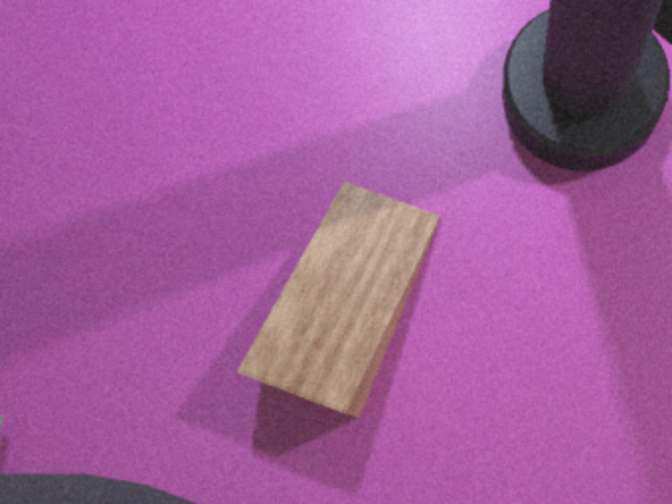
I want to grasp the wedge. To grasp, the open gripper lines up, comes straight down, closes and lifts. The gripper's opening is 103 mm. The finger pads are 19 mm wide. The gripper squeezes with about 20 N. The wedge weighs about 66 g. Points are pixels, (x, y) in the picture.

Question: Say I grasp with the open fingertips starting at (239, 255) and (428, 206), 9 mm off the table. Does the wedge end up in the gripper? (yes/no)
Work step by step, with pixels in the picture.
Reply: Way in: clear.
The fingers overlap it by 5 mm from their tips.
They meet a corner or a slope.
That's too steep for friction to hold.
Answer: no
